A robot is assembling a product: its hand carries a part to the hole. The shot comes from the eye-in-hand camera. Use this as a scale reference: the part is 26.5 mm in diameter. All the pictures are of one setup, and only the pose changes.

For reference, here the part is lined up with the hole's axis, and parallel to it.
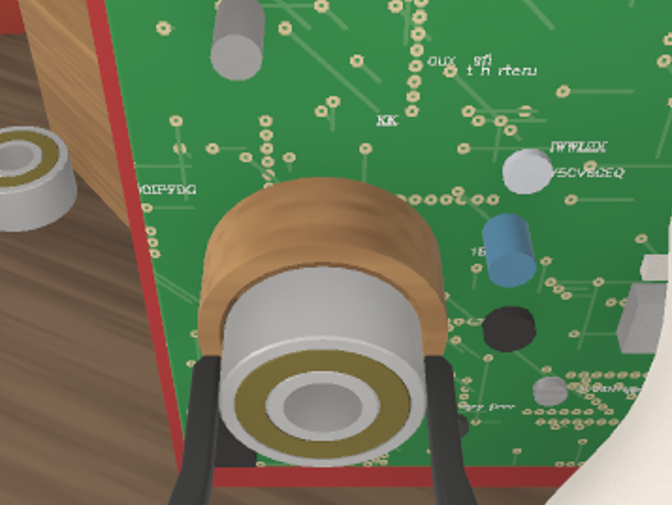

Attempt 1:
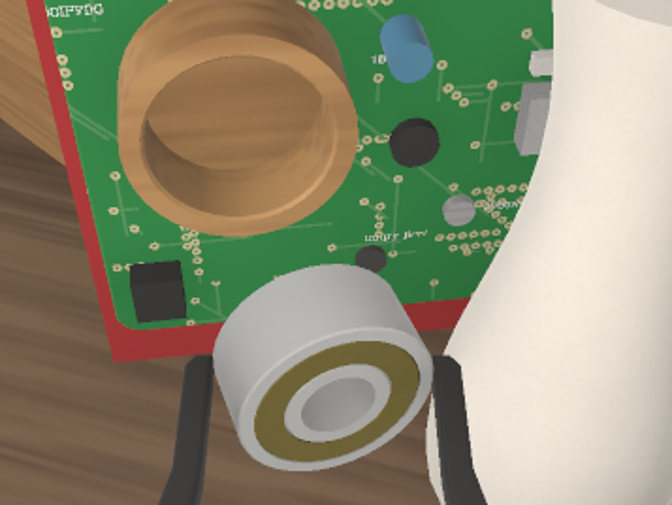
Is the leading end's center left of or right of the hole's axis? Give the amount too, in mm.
right, 5.0 mm
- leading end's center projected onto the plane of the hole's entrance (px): (286, 216)
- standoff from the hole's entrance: 26.0 mm

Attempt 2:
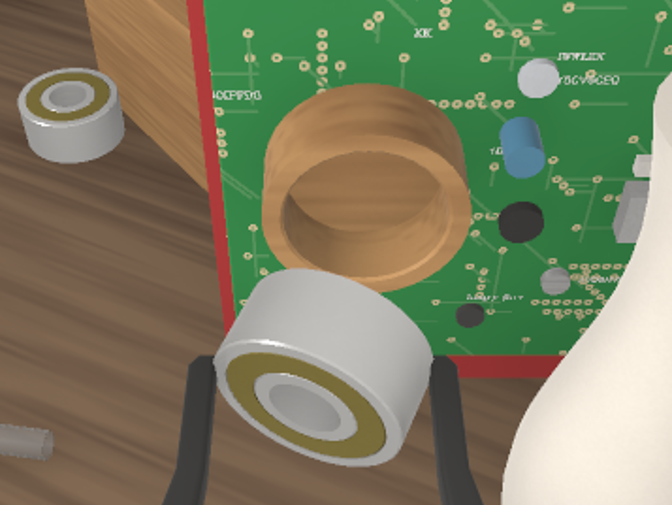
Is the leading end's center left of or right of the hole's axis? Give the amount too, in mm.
left, 4.3 mm
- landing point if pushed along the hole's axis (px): (338, 182)
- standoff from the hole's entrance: 32.0 mm

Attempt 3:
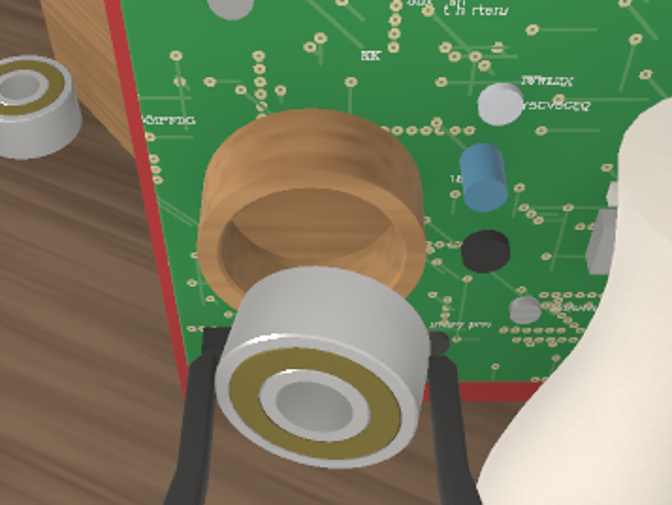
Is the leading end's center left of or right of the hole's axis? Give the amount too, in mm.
right, 3.0 mm
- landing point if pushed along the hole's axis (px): (332, 246)
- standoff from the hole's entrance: 17.2 mm

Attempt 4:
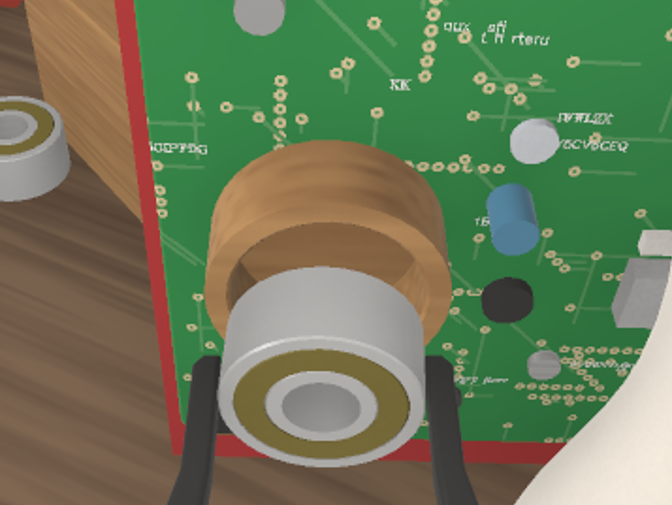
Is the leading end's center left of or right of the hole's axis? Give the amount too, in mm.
left, 0.4 mm
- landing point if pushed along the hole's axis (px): (325, 310)
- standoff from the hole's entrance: 5.3 mm

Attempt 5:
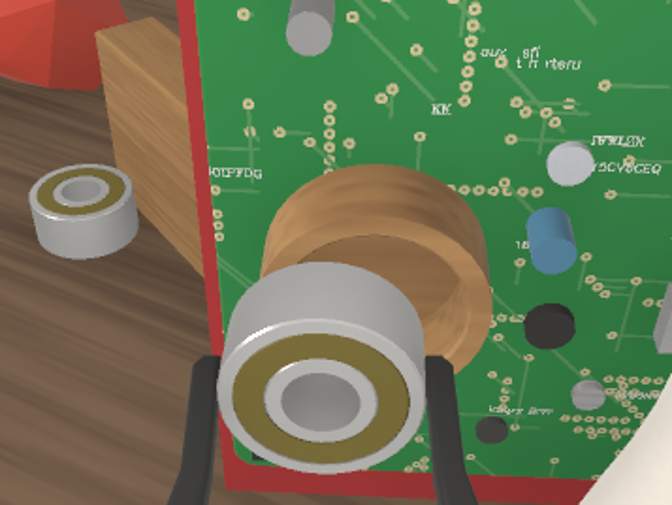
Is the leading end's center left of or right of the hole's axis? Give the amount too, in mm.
left, 6.4 mm
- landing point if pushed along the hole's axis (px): (328, 300)
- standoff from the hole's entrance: 9.0 mm

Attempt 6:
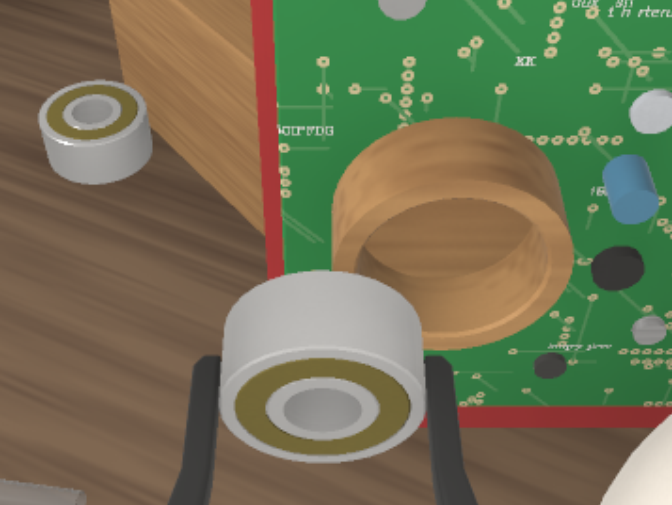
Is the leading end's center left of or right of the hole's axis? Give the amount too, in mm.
left, 18.2 mm
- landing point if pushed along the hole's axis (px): (322, 276)
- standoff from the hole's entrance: 11.2 mm

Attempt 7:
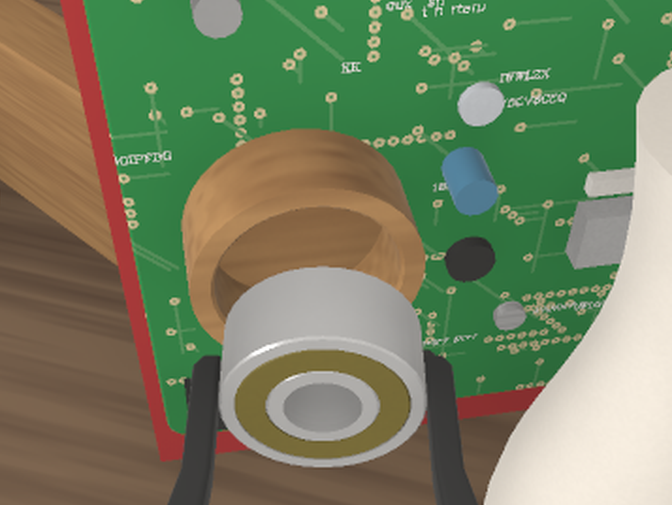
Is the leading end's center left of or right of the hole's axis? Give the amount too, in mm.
right, 0.1 mm
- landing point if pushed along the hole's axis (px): (309, 283)
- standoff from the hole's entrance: 10.7 mm
